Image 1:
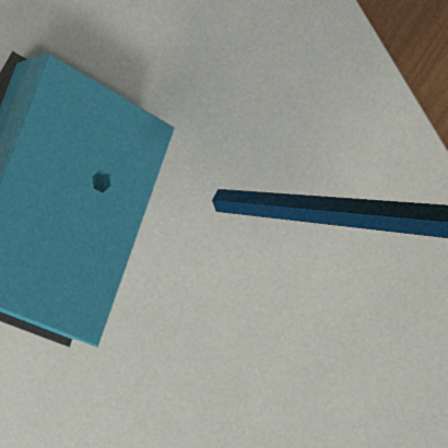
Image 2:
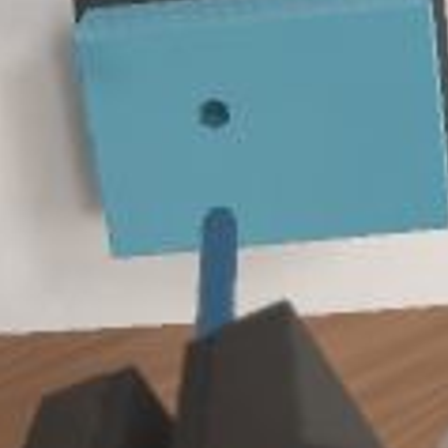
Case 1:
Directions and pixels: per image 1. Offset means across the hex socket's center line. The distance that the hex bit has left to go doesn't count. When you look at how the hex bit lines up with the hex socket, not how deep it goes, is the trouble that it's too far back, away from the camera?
No

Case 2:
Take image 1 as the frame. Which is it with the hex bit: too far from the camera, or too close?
Too close to the camera, 1.2 mm.

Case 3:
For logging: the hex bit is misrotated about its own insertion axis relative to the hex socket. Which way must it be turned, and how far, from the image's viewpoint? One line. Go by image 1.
clockwise 21 degrees

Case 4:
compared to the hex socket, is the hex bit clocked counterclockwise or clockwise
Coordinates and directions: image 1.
counterclockwise

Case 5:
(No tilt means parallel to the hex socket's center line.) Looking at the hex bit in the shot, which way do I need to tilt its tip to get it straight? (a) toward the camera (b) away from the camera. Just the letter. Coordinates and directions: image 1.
a

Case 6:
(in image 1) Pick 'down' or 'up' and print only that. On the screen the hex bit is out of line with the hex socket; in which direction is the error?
down

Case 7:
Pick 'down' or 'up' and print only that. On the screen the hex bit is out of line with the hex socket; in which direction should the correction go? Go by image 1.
up

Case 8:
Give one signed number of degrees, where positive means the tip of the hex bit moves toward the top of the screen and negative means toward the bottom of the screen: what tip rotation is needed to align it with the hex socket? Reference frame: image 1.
-3
